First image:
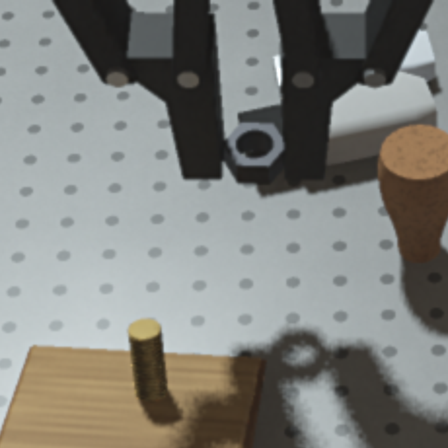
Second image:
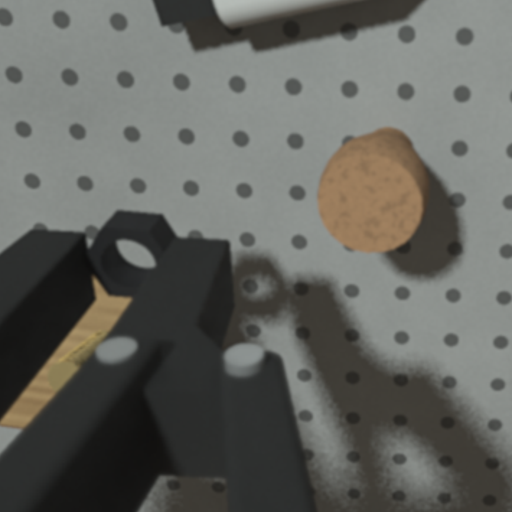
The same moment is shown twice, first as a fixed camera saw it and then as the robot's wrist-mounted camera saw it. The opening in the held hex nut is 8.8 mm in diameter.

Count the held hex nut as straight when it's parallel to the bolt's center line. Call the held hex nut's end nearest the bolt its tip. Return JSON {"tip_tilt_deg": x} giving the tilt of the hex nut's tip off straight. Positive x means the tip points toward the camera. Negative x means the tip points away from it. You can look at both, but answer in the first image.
{"tip_tilt_deg": -14}

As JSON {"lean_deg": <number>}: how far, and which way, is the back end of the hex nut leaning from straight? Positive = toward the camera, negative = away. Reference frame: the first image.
{"lean_deg": 14}

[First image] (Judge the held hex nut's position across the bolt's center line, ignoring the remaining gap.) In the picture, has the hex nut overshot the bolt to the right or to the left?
It has overshot to the right.

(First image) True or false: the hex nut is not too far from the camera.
False

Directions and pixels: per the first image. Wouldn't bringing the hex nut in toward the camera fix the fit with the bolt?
Yes

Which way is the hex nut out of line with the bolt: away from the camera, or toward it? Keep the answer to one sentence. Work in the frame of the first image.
It is out of line away from the camera.
